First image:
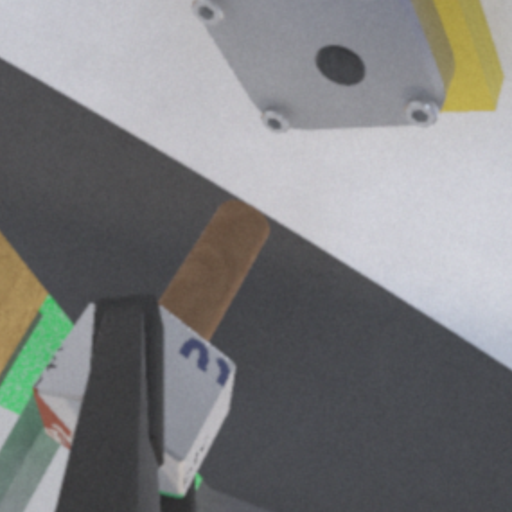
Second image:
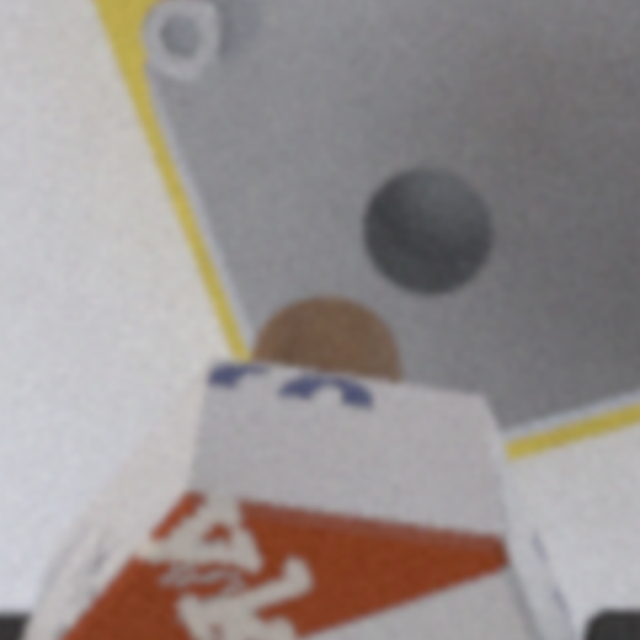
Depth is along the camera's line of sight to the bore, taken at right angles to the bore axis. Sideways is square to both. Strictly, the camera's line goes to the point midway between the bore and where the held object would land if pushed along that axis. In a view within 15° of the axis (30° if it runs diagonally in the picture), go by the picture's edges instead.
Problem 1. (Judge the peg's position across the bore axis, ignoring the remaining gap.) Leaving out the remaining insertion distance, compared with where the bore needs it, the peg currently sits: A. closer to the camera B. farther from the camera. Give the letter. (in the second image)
A
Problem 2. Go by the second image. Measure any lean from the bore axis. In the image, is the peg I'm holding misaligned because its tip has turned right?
No
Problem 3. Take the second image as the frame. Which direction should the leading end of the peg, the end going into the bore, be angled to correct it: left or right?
right
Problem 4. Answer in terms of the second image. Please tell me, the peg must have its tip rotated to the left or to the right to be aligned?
To the right.
